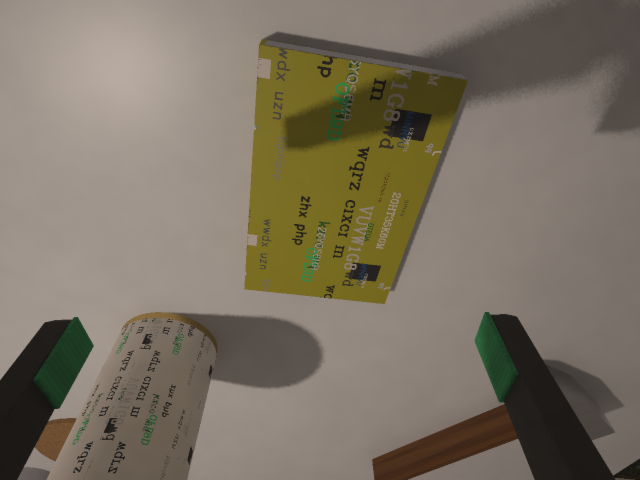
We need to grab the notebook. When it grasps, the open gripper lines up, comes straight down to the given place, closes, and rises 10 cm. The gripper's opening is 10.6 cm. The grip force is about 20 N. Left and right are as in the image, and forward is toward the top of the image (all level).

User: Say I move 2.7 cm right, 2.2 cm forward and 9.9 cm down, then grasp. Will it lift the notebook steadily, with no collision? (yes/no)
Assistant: yes
